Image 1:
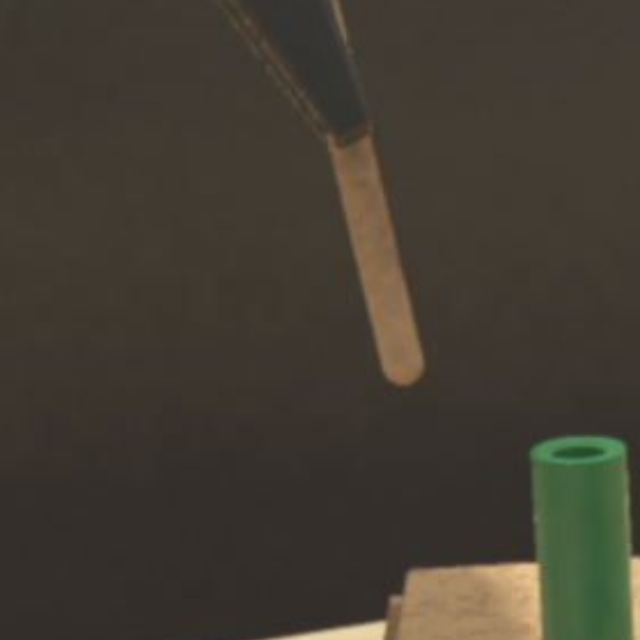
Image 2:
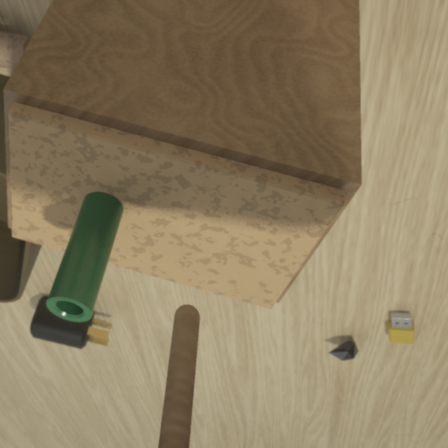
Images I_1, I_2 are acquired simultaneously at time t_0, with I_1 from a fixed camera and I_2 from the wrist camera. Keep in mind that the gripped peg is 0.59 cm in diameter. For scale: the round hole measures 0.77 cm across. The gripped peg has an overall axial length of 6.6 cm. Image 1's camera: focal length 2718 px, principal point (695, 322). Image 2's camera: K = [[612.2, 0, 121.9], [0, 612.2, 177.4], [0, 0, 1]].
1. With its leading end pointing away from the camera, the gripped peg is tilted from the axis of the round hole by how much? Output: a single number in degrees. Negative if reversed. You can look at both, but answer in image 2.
+10

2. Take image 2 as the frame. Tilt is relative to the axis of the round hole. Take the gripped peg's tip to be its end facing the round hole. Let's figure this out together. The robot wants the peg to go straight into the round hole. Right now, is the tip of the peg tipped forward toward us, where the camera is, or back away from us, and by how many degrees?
Back away from us, 10 degrees.

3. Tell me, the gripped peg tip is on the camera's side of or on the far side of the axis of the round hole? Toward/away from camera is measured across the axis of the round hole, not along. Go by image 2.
camera's side
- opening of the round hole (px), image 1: (578, 449)
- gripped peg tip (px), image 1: (407, 383)
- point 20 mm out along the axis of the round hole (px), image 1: (570, 305)
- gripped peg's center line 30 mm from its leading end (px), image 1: (359, 182)
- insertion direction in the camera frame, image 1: [0.04, 0.97, 0.23]
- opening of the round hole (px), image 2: (68, 309)
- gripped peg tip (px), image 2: (188, 307)
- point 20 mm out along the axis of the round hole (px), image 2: (45, 380)
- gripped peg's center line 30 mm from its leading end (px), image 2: (175, 429)
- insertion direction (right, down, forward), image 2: [0.24, -0.74, 0.63]
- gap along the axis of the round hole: 3.2 mm
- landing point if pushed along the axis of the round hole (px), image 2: (190, 295)
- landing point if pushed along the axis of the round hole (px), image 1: (408, 404)

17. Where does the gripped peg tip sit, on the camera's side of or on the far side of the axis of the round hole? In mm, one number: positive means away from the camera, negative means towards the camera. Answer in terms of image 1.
+29.4

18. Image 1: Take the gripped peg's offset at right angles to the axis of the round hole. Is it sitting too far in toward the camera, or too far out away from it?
Too far out away from it
